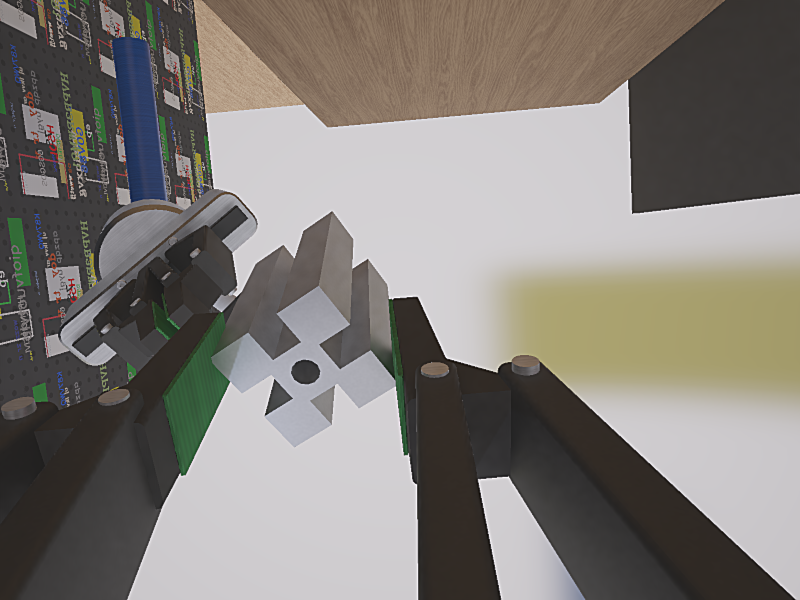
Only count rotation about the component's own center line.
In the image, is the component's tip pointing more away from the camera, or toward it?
away

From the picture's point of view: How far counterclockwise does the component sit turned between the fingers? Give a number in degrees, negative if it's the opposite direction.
30

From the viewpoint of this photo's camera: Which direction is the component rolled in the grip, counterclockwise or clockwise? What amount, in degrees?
counterclockwise, 30°

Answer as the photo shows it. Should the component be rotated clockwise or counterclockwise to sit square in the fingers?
clockwise

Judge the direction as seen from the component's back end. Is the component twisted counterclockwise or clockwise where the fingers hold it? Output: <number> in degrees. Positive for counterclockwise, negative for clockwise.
30
